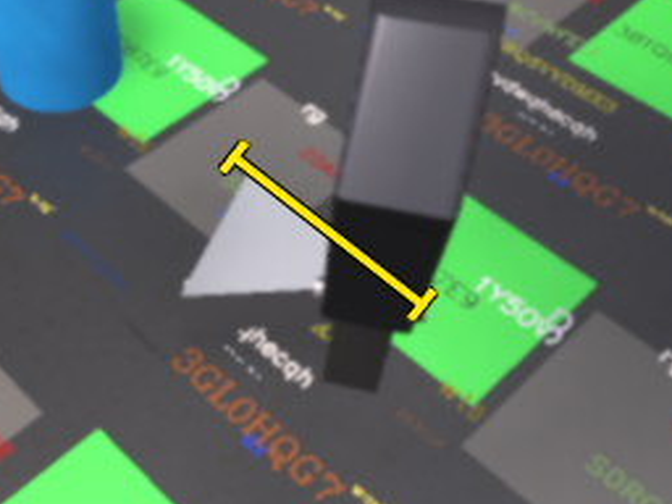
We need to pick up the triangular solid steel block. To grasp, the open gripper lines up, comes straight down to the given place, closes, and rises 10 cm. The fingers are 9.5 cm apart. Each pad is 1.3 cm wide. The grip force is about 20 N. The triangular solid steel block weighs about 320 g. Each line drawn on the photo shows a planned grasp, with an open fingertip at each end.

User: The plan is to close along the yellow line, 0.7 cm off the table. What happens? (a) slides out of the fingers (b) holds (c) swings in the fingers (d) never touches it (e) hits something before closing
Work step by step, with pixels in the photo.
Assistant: Open fingertips: [234, 156] and [422, 304]
Way in: clear.
Between the pads: nothing. They close 0.4 cm to the side of it.
Answer: d
